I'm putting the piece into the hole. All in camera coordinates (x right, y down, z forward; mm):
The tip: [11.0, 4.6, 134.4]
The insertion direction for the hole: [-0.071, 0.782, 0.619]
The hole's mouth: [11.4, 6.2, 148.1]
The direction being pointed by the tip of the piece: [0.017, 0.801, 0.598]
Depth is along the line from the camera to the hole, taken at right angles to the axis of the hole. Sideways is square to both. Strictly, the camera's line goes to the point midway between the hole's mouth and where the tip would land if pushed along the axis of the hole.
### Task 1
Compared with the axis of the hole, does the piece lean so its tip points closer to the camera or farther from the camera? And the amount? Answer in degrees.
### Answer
1 degree closer

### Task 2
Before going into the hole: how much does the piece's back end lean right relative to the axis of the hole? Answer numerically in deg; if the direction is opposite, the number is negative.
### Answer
-5

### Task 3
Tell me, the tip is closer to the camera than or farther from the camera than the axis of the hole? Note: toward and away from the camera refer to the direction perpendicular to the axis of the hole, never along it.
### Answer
Closer
